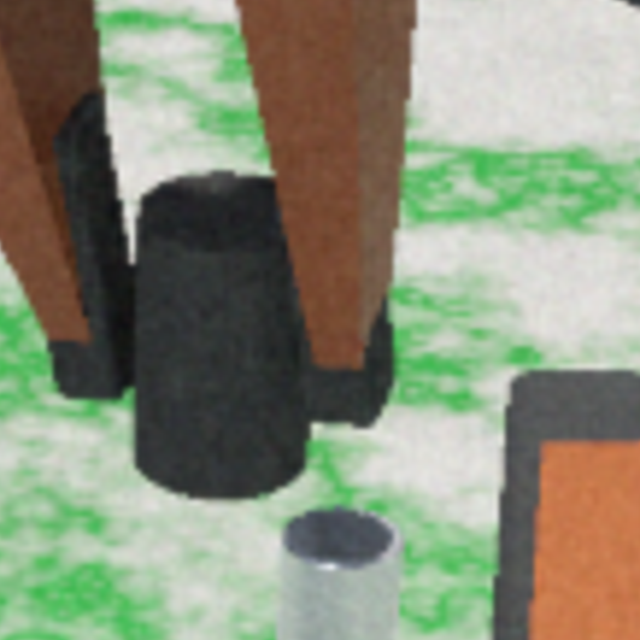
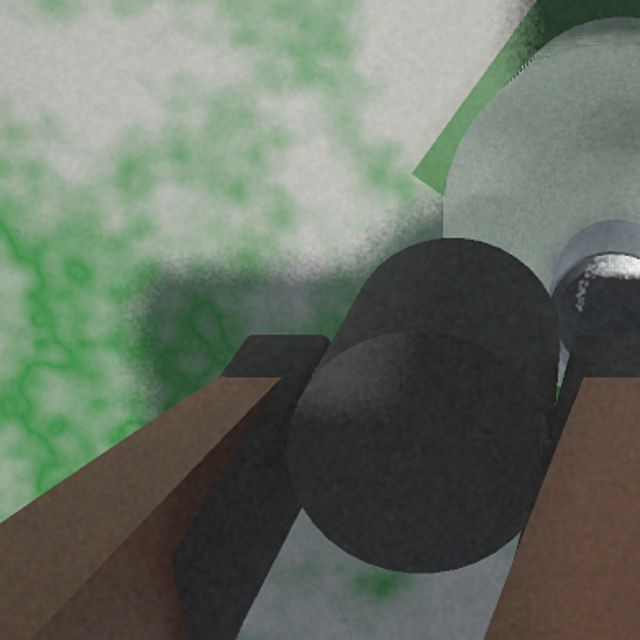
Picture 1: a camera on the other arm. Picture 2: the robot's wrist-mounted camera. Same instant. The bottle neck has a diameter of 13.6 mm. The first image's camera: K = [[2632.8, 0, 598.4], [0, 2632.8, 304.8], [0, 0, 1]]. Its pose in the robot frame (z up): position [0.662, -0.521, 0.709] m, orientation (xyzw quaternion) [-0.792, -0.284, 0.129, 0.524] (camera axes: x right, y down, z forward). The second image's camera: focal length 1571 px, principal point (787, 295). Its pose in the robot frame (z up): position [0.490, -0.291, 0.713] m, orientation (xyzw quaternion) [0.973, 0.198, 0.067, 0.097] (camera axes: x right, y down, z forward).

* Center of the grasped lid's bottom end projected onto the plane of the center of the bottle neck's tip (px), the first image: (218, 510)
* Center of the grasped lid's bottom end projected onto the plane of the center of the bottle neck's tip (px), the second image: (463, 320)
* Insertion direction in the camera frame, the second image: [-0.09, -0.22, 0.97]
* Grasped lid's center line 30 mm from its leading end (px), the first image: (230, 212)
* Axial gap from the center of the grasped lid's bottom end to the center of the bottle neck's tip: 0.007 m
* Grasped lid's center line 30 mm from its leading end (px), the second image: (420, 454)
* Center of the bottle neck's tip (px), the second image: (613, 319)
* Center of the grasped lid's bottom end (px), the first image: (220, 455)
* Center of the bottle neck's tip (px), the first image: (342, 535)
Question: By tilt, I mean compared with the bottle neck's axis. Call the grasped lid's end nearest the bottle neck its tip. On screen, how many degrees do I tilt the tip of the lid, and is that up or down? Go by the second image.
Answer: 3.0°, down
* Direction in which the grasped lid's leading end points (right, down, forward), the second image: [-0.11, -0.27, 0.96]
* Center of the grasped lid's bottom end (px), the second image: (455, 338)
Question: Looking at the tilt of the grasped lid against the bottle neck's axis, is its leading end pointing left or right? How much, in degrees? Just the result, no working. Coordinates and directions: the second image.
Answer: Left, 1.3 degrees
